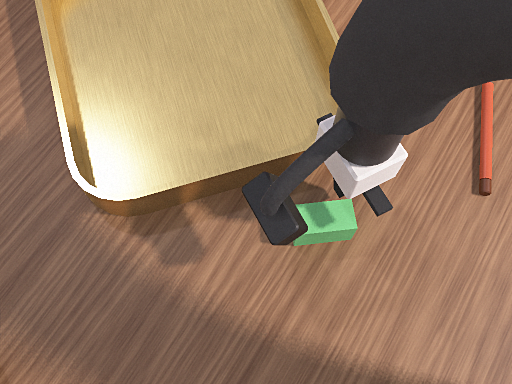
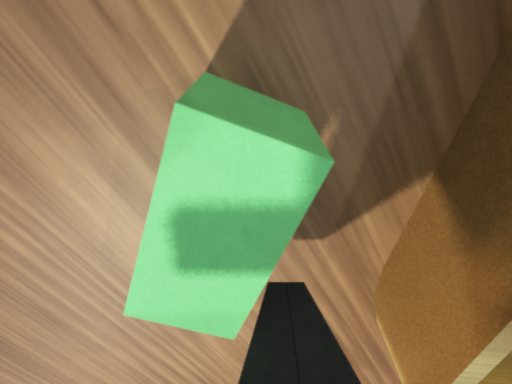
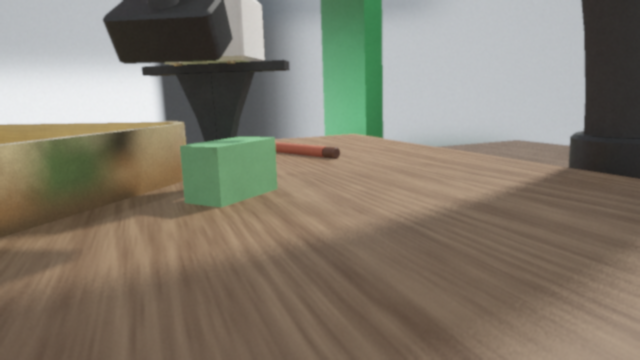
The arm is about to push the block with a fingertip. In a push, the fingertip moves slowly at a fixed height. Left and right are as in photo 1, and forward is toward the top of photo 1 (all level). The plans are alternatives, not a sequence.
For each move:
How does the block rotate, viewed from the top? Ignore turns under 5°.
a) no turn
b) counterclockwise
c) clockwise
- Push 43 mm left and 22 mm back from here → b
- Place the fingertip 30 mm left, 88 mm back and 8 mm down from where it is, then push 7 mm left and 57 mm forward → c
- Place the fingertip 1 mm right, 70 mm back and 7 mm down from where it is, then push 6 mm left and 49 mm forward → b
